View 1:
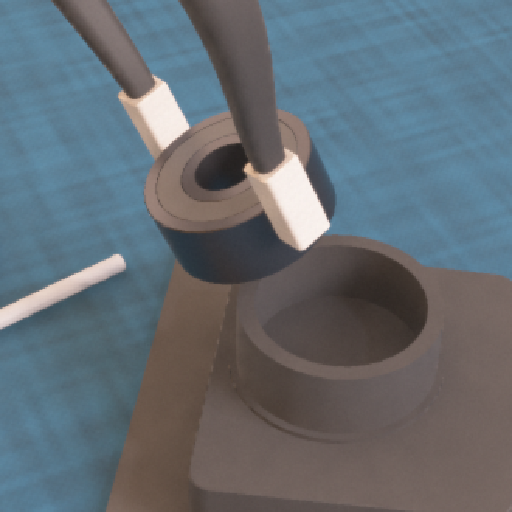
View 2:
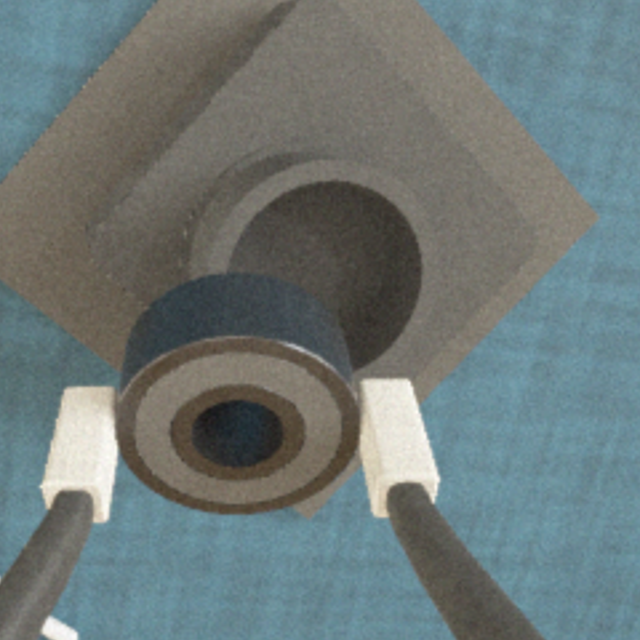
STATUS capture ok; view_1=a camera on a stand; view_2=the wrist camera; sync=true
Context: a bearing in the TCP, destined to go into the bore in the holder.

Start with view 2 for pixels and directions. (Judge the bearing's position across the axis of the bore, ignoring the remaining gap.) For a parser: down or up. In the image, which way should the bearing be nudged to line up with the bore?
up

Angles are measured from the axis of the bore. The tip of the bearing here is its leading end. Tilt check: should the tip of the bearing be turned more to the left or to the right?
left

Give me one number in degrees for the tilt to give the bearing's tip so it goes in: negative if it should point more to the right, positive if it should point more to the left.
+11°

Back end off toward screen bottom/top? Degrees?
Toward screen bottom, 19°

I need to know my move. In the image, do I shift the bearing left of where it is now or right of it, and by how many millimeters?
Right of it, 23.3 mm
